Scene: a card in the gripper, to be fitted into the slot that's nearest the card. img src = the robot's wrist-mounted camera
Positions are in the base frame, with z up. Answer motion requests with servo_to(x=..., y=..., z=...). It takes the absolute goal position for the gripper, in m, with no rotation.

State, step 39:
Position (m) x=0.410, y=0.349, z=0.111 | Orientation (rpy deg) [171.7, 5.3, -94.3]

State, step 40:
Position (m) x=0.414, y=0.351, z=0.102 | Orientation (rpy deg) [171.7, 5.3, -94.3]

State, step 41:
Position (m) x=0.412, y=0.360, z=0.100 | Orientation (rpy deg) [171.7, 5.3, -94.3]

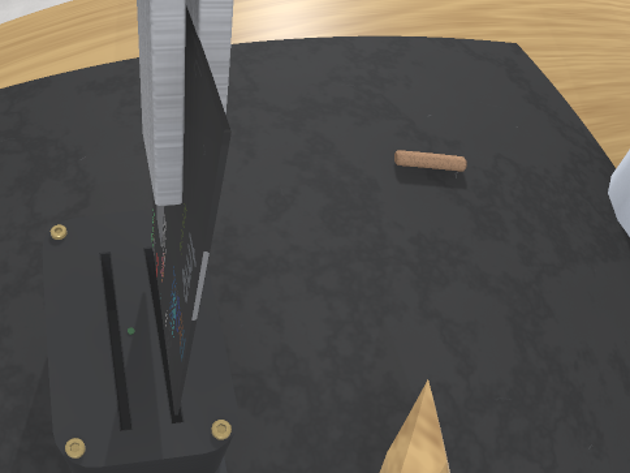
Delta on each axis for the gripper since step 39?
x=0.002, y=0.011, z=-0.011
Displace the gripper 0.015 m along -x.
servo_to(x=0.397, y=0.360, z=0.100)
